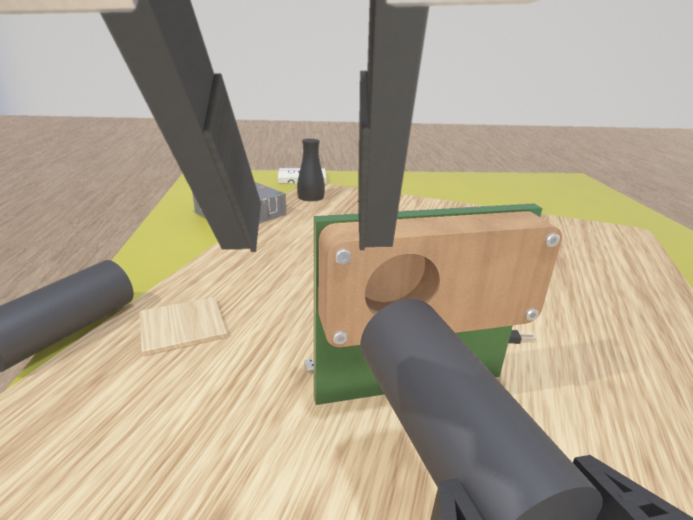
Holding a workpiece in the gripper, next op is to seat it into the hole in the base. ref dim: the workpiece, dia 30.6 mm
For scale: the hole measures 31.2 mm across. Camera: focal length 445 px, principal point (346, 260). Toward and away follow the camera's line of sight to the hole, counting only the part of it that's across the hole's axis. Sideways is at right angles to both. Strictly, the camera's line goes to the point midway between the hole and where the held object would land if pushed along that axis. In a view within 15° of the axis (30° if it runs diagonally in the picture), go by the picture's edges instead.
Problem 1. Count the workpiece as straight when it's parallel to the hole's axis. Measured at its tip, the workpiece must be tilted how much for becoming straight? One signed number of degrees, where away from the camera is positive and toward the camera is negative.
+2.8°

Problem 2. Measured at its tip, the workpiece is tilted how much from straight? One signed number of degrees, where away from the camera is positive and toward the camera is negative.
-2.8°

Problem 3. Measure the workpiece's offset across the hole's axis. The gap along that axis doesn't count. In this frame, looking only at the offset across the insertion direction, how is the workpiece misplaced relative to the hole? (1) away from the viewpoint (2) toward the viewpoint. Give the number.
1

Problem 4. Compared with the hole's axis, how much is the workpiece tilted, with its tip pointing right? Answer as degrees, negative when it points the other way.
-4.5

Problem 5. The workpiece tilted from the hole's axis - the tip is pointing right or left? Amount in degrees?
4.5° left

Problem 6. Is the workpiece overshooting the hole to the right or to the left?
left
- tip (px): (400, 335)
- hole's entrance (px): (403, 289)
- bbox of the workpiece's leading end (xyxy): [360, 299, 437, 369]
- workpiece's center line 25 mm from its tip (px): (434, 382)
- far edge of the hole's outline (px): (418, 315)
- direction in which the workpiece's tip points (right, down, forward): [-0.32, -0.45, 0.83]
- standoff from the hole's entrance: 19 mm
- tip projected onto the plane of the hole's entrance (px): (383, 306)
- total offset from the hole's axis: 10 mm
